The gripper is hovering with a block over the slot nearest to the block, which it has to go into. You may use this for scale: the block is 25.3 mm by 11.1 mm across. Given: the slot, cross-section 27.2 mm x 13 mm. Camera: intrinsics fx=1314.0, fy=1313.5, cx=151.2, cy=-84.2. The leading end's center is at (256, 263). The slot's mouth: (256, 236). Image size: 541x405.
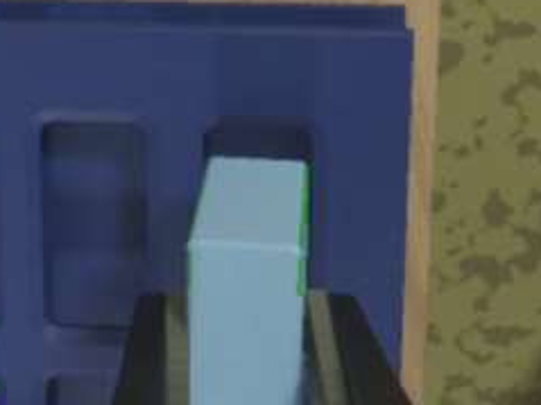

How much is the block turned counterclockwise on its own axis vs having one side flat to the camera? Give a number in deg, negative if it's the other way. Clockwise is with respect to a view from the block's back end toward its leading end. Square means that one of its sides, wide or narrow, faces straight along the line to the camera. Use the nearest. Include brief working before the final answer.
Across its leading end, its midline runs from (211, 260) to (301, 266)
Square to the camera, that would run from (211, 255) to (301, 270)
So it's rolled about 6° counterclockwise
Answer: 6

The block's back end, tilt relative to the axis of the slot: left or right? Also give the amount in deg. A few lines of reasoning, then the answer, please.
Leading end at (256, 263)
20 mm back along its center line: (243, 361)
If it were straight, that would be at (254, 361)
The difference has a component of 11.5 px left
At about 10.33 px/mm, that's 11.5 / 10.33 = 1.1 mm
Its back end leans asin(1.1 / 20) = 3° that way, so its leading end points right
Answer: Left, 3 degrees

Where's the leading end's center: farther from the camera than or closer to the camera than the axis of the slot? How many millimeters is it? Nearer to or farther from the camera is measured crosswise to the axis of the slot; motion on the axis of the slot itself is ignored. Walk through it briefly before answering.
Leading end at (256, 263), slot at (256, 236)
Gap along the axis ≈ 9.1 mm
Pushed straight in, it lands at (256, 226)
Its miss has a component of 9.9 px closer to the camera
Scale that way ≈ 7.76 px/mm
Offset = 9.9 / 7.76 = 1.3 mm
Answer: Closer, 1.3 mm
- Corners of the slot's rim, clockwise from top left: (201, 127), (313, 130), (309, 342), (201, 337)
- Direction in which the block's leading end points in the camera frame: [0.14, -0.22, 0.96]
